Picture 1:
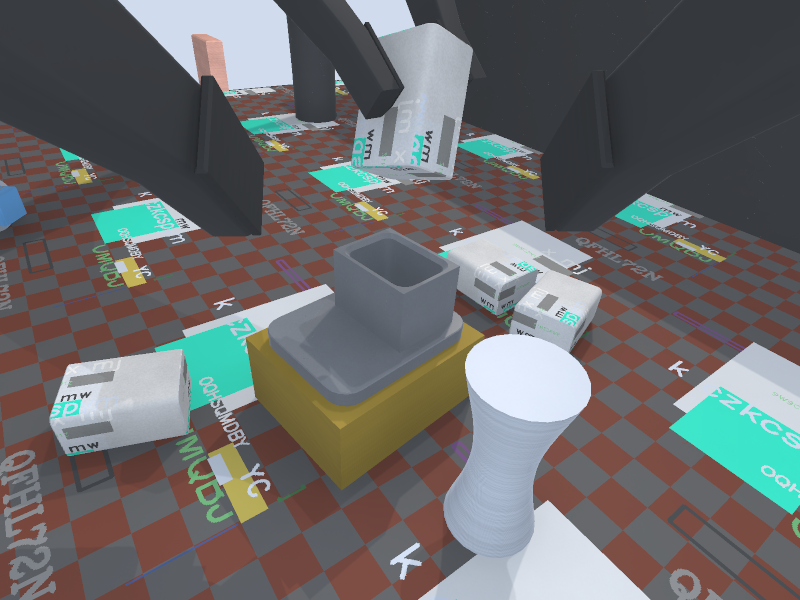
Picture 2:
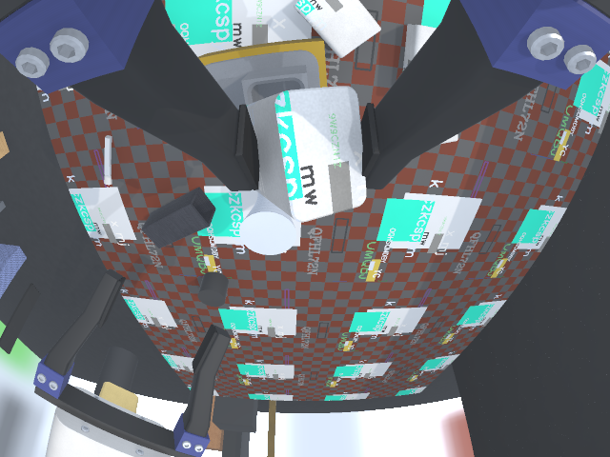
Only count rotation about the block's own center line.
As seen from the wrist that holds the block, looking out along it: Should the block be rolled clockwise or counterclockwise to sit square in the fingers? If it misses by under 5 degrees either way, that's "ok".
Clockwise

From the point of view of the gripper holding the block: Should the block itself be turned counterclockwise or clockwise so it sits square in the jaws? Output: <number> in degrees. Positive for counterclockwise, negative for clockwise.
-7.2
